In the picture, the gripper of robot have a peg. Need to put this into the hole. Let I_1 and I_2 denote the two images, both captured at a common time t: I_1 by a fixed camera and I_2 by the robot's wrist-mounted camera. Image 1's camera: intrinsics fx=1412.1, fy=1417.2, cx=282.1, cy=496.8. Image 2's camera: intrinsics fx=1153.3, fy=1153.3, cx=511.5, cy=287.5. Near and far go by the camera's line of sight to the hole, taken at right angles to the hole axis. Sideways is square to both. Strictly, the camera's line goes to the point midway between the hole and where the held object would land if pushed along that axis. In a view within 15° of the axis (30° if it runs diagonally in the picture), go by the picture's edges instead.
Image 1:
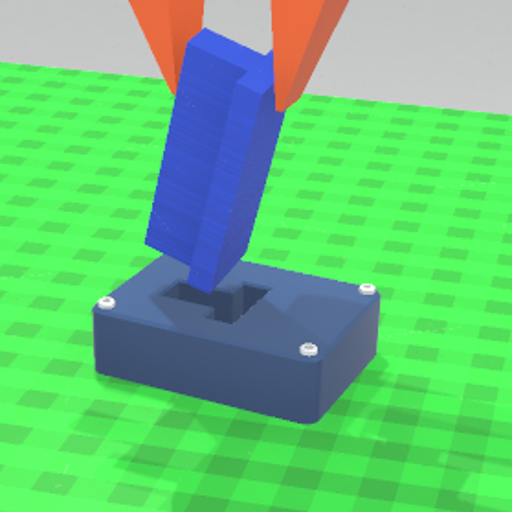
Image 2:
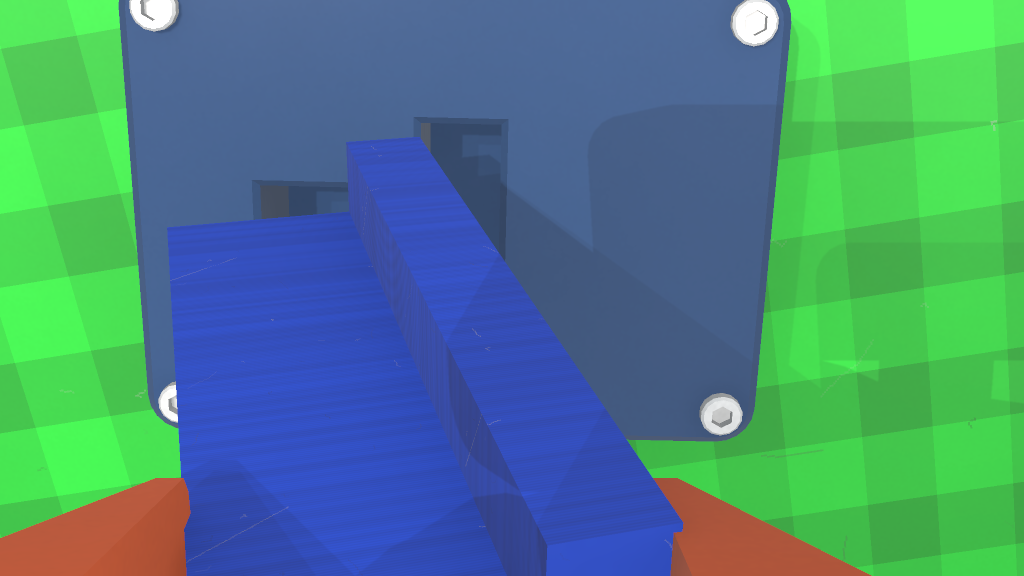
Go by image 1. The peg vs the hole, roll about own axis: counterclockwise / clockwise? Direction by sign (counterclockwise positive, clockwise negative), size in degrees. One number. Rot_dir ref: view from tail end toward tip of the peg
1.4
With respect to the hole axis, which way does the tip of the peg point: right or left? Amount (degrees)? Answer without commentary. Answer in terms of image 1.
11.1° left
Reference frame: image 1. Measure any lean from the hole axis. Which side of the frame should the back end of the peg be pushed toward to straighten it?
Left
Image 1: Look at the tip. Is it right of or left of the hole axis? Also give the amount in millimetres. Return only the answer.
7.6 mm left
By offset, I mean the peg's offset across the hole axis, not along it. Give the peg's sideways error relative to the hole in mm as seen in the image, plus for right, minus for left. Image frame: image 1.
-7.6 mm
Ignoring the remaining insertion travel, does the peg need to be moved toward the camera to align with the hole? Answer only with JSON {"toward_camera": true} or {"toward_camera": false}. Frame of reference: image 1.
{"toward_camera": true}
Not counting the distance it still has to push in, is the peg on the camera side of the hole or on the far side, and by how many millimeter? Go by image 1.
On the far side, 4.7 mm.
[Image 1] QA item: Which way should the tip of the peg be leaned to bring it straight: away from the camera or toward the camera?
The tip should be leaned 14.5° toward the camera.
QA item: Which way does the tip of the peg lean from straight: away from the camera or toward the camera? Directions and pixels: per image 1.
The tip leans 14.5° away from the camera.
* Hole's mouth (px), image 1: x=210, y=295
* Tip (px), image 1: x=190, y=254
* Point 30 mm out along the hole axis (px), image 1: x=210, y=220
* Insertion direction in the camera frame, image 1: [-0.04, 0.84, 0.54]
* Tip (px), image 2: x=300, y=263
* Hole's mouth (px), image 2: x=380, y=241
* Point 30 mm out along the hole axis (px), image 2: x=352, y=307
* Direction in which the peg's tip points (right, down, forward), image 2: [-0.28, -0.42, 0.86]
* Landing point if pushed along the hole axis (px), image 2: x=318, y=234
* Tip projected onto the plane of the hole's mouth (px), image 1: x=190, y=290
